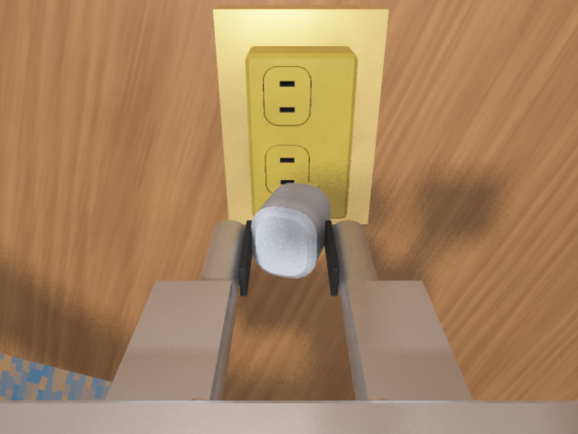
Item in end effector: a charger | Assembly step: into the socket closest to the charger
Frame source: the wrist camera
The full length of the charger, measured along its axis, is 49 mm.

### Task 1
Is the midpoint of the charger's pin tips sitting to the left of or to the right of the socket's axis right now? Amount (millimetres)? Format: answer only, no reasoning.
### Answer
11.8 mm right
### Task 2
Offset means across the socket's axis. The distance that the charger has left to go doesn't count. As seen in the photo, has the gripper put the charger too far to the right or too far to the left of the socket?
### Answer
It has put it too far to the right.
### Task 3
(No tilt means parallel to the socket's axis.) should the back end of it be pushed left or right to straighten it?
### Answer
right
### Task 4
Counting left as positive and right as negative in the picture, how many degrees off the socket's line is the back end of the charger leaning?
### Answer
16.3°
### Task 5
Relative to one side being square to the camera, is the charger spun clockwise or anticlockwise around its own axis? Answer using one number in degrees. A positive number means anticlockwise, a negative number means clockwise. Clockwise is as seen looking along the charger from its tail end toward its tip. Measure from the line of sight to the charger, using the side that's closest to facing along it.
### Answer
27.2
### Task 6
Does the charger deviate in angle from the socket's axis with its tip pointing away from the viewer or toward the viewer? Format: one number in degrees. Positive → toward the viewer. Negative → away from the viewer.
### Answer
-3.6
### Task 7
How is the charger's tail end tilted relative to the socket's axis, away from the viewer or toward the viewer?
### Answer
Toward
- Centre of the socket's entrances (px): (287,171)
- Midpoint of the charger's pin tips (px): (312,196)
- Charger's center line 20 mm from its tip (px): (301,215)
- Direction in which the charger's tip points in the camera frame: [0.28, -0.42, 0.86]
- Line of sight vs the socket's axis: 23.2°
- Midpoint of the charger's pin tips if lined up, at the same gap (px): (287,199)
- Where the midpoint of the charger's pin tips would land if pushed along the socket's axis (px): (309,169)
